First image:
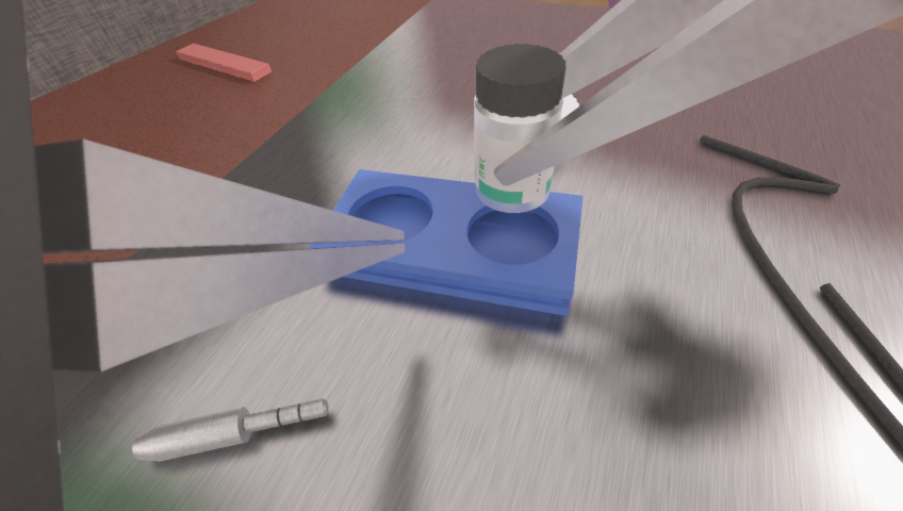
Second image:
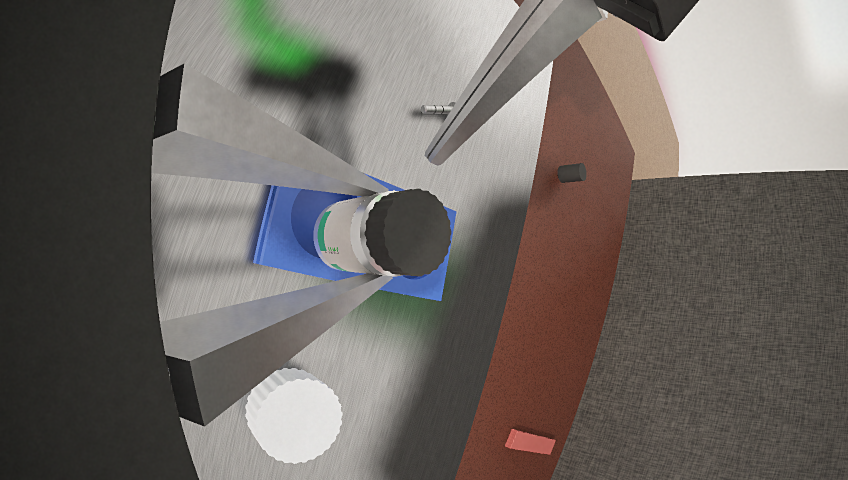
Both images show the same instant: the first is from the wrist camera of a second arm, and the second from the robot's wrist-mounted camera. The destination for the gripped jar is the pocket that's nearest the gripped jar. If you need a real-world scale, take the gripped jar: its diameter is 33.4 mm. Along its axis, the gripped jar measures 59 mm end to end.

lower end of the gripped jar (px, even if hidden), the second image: (342, 236)
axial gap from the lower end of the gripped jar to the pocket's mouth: 15.7 mm
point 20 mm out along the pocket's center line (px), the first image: (514, 197)
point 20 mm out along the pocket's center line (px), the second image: (347, 216)
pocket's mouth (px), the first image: (512, 230)
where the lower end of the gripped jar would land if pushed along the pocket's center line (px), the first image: (510, 216)
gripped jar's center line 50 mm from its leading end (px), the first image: (519, 86)
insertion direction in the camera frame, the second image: [-0.66, -0.01, 0.75]

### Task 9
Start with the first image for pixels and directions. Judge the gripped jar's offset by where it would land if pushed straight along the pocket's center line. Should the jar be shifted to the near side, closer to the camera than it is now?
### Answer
Yes
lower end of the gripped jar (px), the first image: (512, 190)
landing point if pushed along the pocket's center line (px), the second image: (328, 236)
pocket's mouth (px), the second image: (328, 218)
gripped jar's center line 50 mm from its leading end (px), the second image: (405, 233)

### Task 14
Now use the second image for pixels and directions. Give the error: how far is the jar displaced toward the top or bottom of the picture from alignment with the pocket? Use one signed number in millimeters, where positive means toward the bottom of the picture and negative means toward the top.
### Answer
+9.4 mm

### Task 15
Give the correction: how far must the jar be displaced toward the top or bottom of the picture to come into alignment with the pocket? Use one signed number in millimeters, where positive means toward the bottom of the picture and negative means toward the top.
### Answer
-9.4 mm
